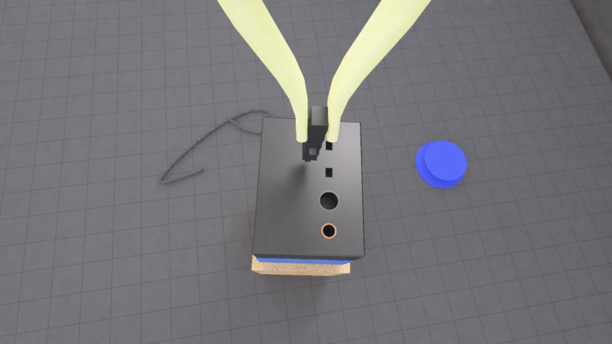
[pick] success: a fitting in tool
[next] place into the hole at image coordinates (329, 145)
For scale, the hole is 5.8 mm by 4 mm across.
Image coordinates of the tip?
(307, 158)

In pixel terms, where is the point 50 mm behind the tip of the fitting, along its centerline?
(319, 118)

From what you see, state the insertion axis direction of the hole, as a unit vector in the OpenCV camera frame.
[-0.07, 0.32, 0.95]

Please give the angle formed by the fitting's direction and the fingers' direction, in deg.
14 degrees

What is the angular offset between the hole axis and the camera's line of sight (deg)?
25 degrees

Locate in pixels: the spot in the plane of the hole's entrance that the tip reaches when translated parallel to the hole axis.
(306, 162)

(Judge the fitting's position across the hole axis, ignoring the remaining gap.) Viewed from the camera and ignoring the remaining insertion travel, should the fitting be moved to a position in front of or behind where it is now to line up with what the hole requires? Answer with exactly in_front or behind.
behind

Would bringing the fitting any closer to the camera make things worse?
Yes

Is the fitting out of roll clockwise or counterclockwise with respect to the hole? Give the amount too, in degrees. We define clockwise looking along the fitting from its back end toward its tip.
Can't tell exactly from this view: somewhere between 9 degrees clockwise and 23 degrees counterclockwise. A closer look or another angle would help.

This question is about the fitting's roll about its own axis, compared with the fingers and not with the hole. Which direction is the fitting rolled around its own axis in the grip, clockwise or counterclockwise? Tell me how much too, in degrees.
Can't tell exactly from this view: somewhere between 26 degrees clockwise and 6 degrees counterclockwise. A closer look or another angle would help.

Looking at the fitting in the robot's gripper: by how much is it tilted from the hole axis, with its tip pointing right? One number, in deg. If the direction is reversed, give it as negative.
-2

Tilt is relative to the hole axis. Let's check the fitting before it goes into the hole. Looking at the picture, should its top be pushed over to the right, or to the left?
Left
